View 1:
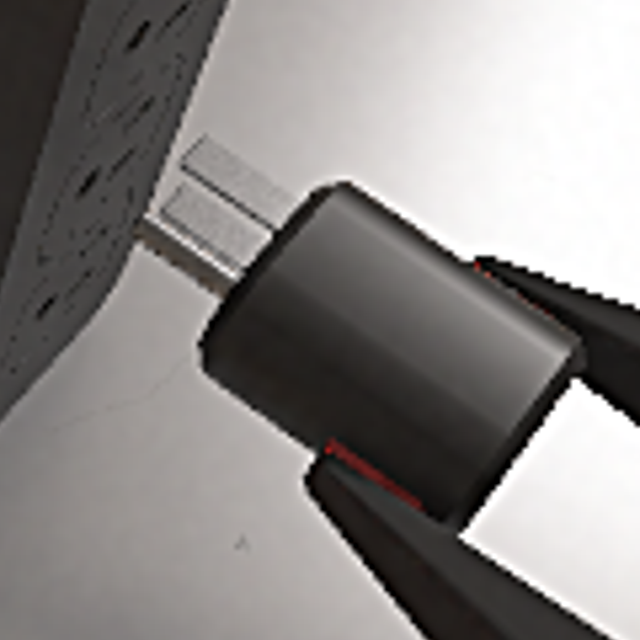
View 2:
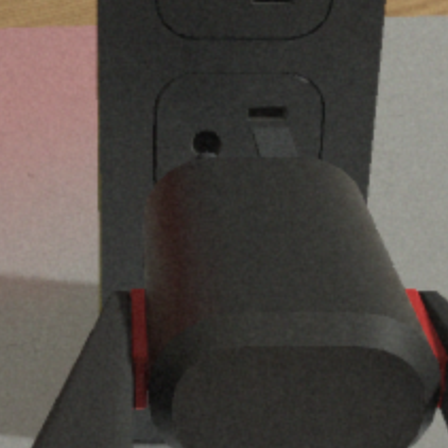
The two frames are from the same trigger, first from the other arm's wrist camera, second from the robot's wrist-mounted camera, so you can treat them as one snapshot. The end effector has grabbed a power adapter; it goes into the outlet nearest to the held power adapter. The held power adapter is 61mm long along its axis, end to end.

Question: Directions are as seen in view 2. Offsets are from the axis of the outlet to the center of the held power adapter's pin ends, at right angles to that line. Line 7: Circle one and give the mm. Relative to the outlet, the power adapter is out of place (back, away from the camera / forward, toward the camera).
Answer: Forward, toward the camera, 1 mm
